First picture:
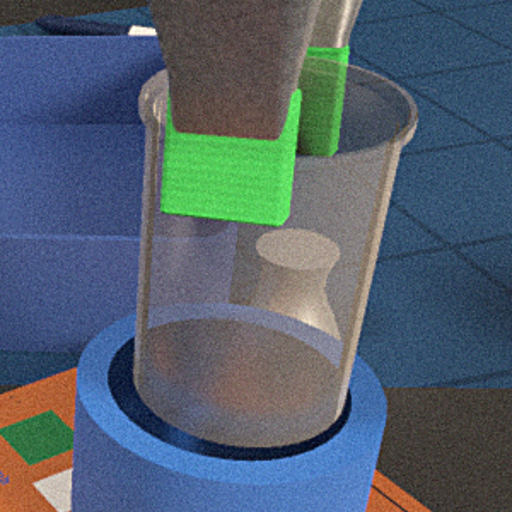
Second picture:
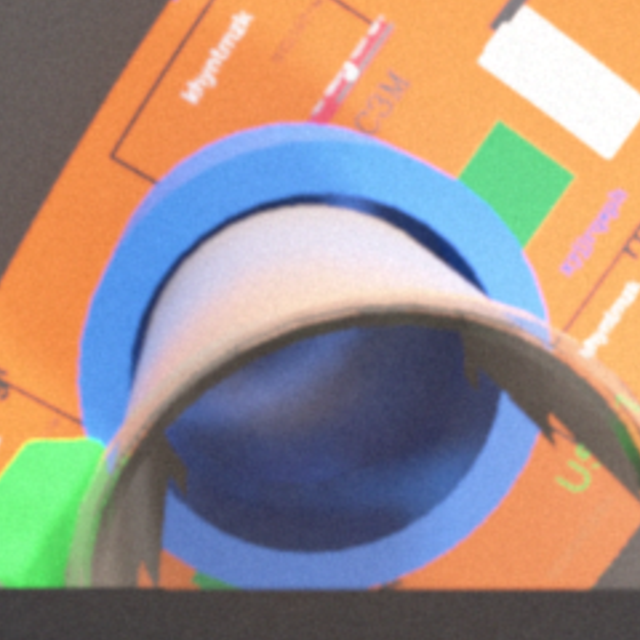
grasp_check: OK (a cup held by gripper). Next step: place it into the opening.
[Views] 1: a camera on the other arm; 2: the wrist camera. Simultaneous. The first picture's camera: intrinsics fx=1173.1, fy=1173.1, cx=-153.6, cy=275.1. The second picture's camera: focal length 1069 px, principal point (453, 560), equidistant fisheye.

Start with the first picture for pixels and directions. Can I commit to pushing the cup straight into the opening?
Yes. It's lined up and straight, so push it straight in.
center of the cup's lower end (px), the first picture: (236, 381)
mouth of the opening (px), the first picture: (226, 383)
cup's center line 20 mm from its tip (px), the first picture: (248, 296)
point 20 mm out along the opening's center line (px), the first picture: (237, 298)
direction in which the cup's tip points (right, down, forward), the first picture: [0.07, 0.85, 0.53]
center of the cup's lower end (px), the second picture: (309, 370)
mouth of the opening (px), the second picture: (319, 382)
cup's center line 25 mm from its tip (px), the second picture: (333, 442)
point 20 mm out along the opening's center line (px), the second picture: (340, 438)
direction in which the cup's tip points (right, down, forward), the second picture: [-0.22, -0.44, 0.87]
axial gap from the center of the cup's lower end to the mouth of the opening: 0.2 mm
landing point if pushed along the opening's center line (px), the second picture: (308, 370)
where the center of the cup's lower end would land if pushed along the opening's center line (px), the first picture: (236, 382)
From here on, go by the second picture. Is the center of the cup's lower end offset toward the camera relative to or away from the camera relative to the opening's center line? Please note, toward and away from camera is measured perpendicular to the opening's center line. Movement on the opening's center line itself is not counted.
toward
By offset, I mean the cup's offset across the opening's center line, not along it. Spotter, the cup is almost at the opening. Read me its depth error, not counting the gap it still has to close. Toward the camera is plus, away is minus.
+1.9 mm
